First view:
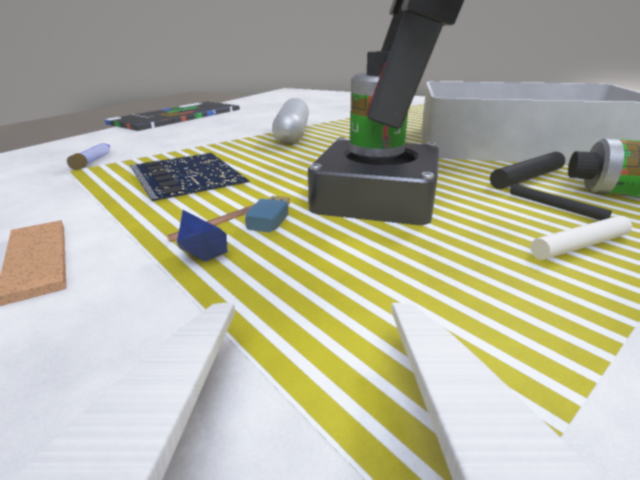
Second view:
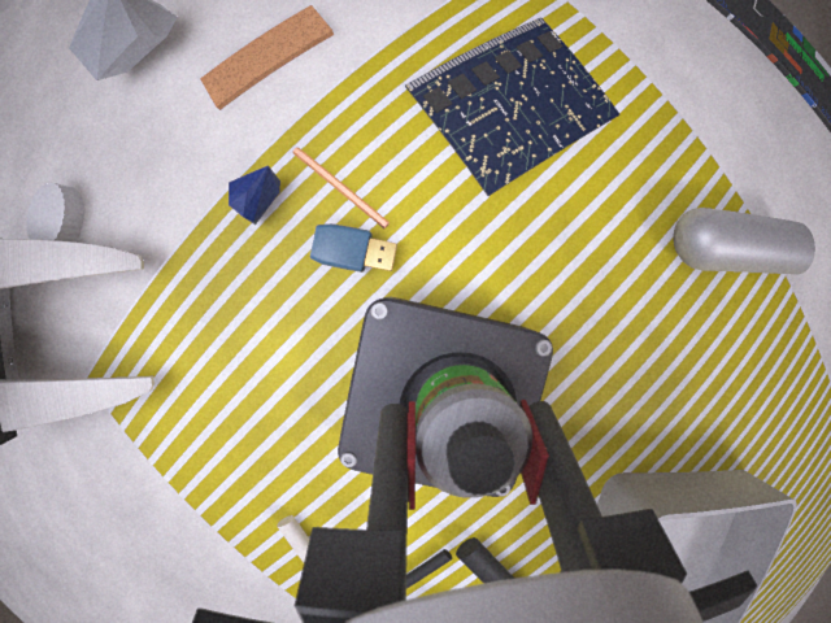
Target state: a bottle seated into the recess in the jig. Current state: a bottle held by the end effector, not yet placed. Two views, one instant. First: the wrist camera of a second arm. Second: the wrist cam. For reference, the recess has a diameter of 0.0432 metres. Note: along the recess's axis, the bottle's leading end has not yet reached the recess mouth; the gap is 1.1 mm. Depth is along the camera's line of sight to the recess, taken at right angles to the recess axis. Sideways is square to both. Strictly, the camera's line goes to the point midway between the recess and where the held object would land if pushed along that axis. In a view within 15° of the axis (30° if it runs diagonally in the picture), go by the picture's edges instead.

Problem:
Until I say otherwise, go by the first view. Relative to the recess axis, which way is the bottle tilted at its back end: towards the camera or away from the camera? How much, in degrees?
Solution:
towards, 0.1°
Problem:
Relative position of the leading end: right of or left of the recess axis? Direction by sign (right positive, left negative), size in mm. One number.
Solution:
-3
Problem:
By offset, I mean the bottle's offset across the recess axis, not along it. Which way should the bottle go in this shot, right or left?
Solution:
It should go right.
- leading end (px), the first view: [376, 152]
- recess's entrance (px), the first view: [380, 153]
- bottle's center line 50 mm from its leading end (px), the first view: [381, 65]
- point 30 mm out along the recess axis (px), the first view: [384, 104]
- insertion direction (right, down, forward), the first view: [0.01, 0.88, 0.47]
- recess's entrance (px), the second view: [458, 411]
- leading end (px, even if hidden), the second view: [459, 405]
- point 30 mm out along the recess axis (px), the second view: [468, 437]
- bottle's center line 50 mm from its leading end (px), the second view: [478, 455]
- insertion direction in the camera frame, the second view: [0.00, -0.07, 1.00]
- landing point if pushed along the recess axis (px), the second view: [459, 404]
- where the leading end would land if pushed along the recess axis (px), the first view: [376, 153]
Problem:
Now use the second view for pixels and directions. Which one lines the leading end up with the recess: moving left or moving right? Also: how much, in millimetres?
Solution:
left, 1 mm
